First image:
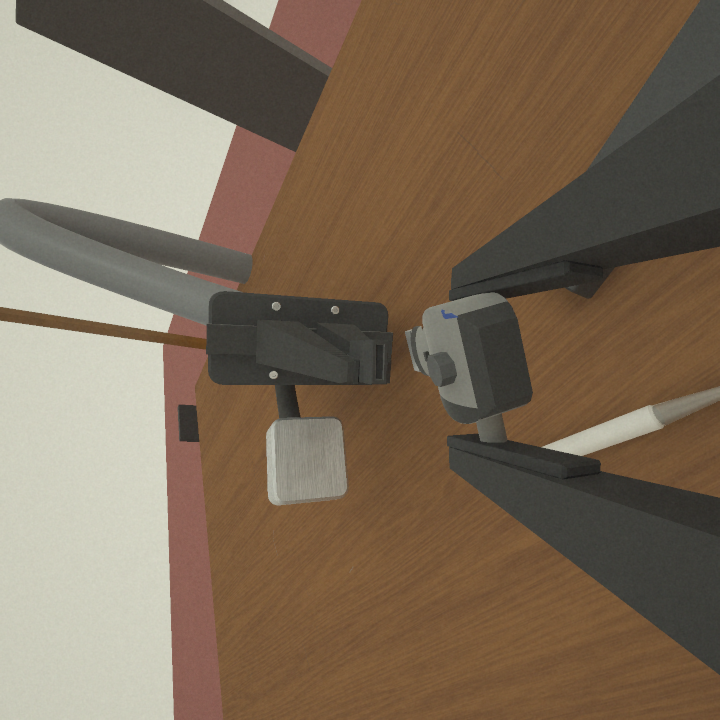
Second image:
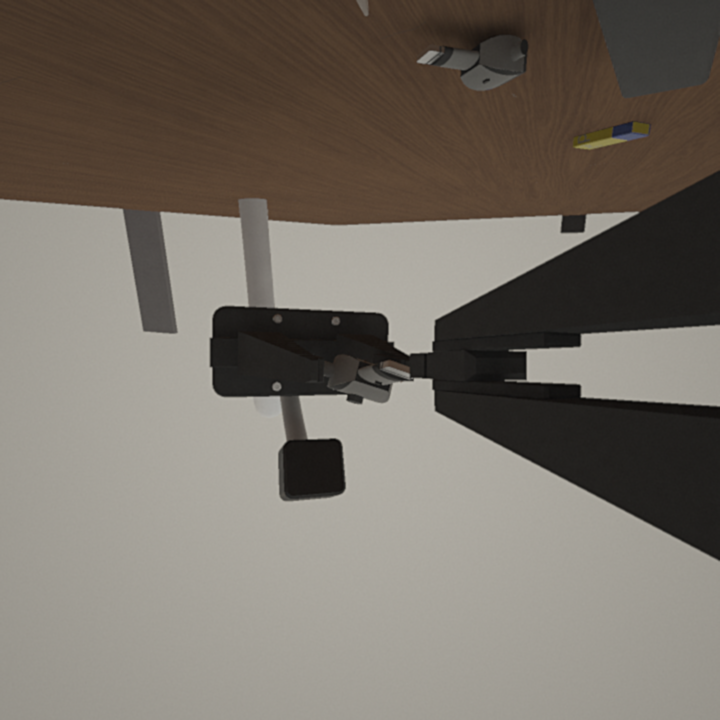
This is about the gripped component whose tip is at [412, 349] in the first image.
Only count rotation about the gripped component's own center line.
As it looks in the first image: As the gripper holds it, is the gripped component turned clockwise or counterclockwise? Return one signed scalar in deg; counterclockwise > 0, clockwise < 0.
17
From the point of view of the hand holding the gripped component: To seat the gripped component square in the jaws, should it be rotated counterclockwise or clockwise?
Clockwise
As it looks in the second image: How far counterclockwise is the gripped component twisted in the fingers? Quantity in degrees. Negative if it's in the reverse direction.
-17
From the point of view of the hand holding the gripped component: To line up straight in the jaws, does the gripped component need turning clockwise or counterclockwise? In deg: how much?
17° clockwise
